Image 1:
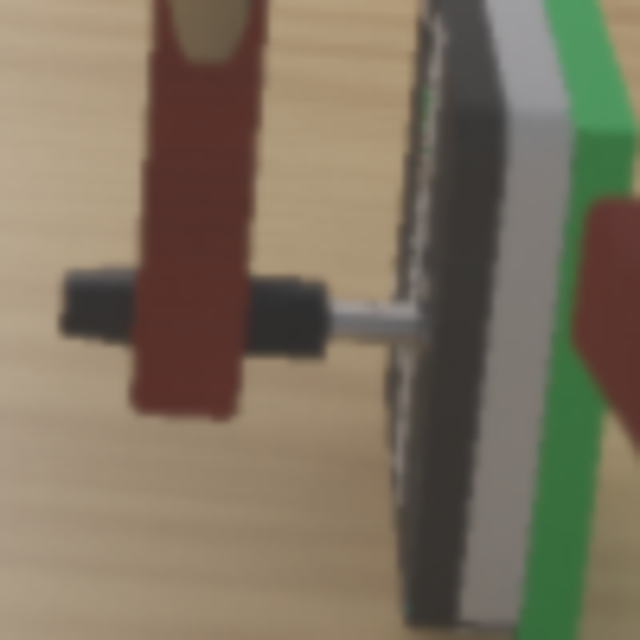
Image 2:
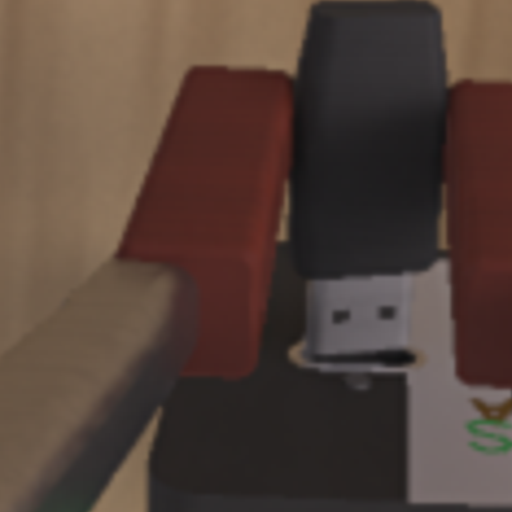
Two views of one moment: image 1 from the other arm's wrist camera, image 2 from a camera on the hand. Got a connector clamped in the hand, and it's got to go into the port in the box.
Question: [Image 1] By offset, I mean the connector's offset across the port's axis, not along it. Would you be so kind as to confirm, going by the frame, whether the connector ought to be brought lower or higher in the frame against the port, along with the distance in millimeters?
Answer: Higher, 1.3 mm

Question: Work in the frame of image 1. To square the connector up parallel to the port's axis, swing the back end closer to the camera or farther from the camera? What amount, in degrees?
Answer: 0.0°

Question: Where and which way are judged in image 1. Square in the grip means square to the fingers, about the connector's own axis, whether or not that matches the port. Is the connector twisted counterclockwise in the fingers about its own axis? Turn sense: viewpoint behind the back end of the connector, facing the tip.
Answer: yes

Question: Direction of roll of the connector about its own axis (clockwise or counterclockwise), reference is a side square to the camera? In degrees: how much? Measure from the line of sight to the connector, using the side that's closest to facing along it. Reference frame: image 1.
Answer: Can't tell exactly from this view: somewhere between 27.0° clockwise and 1.0° counterclockwise. I'd look again from closer, or from another side.

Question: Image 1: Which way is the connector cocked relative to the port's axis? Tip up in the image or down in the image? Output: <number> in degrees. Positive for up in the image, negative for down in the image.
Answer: 0.0

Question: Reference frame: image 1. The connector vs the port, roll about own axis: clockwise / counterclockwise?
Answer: counterclockwise

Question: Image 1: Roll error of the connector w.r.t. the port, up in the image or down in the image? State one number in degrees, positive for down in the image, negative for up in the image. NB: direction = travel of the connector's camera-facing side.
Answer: -16.4
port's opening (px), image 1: (421, 309)
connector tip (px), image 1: (418, 326)
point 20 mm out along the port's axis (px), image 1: (160, 292)
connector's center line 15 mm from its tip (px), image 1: (222, 312)
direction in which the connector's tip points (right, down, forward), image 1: [1.00, 0.07, -0.05]
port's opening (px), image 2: (358, 356)
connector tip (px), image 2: (357, 346)
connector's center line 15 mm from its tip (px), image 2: (367, 165)
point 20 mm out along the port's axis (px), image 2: (371, 109)
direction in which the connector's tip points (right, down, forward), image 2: [-0.07, 0.95, 0.29]
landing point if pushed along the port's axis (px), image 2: (357, 348)
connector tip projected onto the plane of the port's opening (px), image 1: (420, 326)
